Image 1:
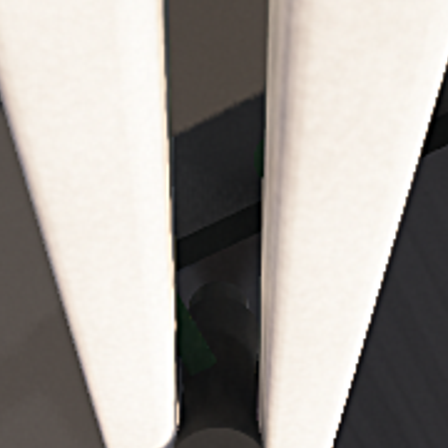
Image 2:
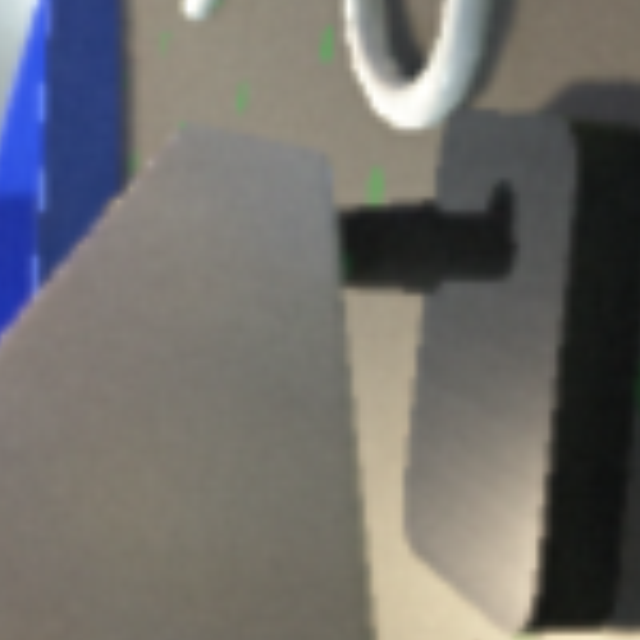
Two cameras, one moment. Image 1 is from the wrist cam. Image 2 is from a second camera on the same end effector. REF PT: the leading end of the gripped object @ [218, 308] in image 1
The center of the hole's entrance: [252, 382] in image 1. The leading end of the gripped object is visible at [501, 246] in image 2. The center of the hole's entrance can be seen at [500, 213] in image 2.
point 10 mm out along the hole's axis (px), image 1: [250, 430]
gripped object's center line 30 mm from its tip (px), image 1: [218, 442]
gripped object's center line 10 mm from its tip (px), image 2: [400, 247]
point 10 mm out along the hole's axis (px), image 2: [405, 205]
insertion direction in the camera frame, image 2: [0.93, 0.12, 0.34]
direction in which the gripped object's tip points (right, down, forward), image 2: [0.91, 0.05, 0.40]
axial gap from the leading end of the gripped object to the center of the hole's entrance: 4.8 mm
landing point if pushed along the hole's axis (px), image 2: [549, 249]
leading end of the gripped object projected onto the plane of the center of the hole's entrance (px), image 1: [220, 287]
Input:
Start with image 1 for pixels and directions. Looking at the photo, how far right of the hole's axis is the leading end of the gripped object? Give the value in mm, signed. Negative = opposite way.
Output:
-4.1
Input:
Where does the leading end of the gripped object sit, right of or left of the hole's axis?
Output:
left
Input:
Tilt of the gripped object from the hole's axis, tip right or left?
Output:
left
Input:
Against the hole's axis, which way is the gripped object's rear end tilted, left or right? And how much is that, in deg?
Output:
right, 2°
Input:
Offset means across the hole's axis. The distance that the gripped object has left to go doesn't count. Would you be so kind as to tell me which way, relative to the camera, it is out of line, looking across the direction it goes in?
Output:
Toward the camera
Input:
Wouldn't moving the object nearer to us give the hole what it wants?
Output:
No
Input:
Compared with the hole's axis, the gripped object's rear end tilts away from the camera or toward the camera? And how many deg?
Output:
toward, 5°
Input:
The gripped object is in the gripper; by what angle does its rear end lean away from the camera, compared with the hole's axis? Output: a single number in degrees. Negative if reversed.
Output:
-5
